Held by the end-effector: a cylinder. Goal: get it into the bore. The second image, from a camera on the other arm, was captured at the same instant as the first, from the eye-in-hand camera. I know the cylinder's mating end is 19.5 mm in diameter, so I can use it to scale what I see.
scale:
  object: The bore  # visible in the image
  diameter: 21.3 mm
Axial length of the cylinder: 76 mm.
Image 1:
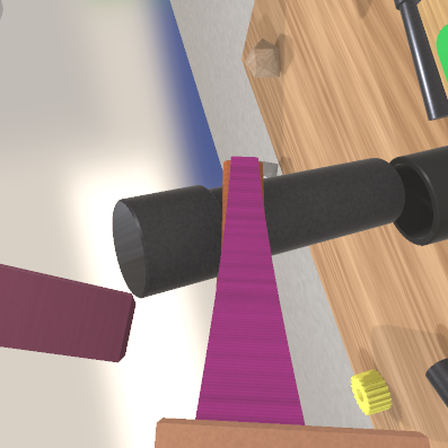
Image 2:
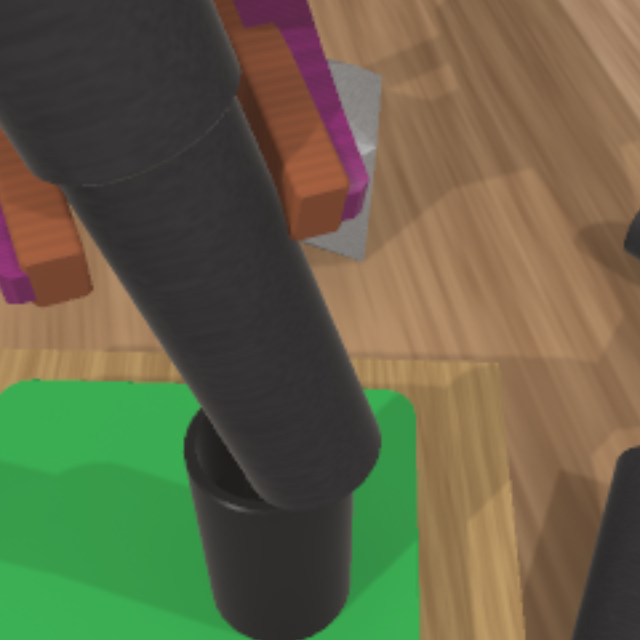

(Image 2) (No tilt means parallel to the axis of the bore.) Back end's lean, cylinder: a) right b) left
b

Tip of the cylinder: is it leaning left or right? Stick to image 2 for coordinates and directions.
Right.

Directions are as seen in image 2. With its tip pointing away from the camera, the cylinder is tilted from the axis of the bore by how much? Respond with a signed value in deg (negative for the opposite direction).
-2.0

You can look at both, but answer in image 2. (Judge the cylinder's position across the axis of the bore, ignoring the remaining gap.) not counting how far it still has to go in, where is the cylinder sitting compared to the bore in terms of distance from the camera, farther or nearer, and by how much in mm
nearer, 5.5 mm

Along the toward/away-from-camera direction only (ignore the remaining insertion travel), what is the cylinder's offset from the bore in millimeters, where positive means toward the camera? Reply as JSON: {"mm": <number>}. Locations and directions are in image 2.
{"mm": 5.5}

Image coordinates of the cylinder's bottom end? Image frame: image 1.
[377, 191]

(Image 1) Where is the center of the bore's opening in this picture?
[407, 201]

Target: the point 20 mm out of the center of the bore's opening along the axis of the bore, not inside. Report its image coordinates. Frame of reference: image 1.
[340, 218]

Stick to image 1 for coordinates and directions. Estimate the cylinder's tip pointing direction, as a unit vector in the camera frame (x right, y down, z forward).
[0.89, -0.16, 0.43]

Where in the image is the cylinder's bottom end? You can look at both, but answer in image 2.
[314, 451]

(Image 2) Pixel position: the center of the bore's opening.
[269, 440]

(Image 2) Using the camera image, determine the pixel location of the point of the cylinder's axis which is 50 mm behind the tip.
[158, 161]

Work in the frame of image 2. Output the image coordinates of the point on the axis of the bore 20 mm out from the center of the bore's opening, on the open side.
[260, 347]

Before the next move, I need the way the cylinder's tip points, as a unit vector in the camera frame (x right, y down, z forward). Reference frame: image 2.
[0.27, 0.61, 0.75]

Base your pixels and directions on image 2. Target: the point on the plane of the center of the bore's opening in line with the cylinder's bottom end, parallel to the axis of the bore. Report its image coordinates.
[314, 468]

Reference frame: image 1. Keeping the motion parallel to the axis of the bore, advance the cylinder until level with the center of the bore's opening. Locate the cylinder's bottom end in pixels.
[390, 188]
